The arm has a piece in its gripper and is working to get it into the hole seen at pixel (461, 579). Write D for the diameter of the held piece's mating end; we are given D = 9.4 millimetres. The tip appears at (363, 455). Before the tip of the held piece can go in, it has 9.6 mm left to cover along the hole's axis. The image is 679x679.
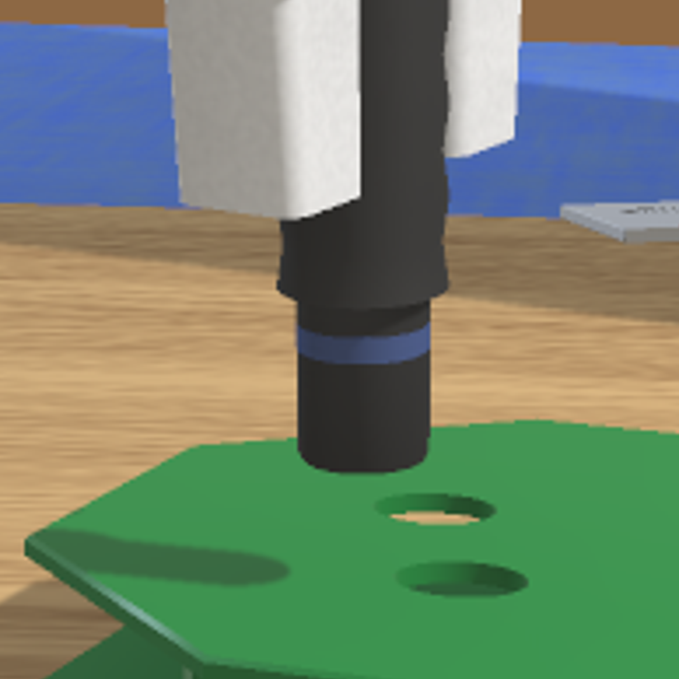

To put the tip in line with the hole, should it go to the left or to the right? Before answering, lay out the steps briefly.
Tip at (363, 455), hole at (461, 579)
Gap along the axis ≈ 9.6 mm
Pushed straight in, it lands at (359, 584)
Its miss has a component of 101.4 px to the left
Scale that way ≈ 13.82 px/mm
Offset = 101.4 / 13.82 = 7.3 mm
Answer: right
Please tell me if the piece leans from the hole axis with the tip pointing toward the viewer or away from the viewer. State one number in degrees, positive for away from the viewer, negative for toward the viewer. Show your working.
If it were straight, the piece would be seen about 77° from end-on
It's seen about 72° from end-on
Its top leans 77 - 72 = 5° toward the viewer, so its tip points away from the viewer
Answer: 5
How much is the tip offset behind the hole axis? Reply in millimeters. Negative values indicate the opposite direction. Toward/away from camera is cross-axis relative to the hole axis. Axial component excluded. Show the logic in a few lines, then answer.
Tip at (363, 455), hole at (461, 579)
Gap along the axis ≈ 9.6 mm
Pushed straight in, it lands at (359, 584)
Its miss has a component of 9.5 px toward the viewer
Scale that way ≈ 3.64 px/mm
Offset = 9.5 / 3.64 = 2.6 mm
Answer: -2.6
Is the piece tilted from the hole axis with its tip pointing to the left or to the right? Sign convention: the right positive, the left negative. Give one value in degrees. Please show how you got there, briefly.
Tip at (363, 455)
30 mm back along its center line: (361, 37)
If it were straight, that would be at (378, 32)
The difference has a component of 15.9 px to the left
At about 14.56 px/mm, that's 15.9 / 14.56 = 1.1 mm
Its top leans asin(1.1 / 30) = 2° that way, so its tip points to the right
Answer: 2
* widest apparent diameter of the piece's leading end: 125 px
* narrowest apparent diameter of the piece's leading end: 39 px
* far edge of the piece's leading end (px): (365, 436)
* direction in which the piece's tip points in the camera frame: [0.02, 0.94, 0.33]
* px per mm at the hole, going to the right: 13.8
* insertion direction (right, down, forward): [-0.02, 0.97, 0.24]
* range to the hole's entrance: 23.1 cm
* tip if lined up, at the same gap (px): (466, 450)
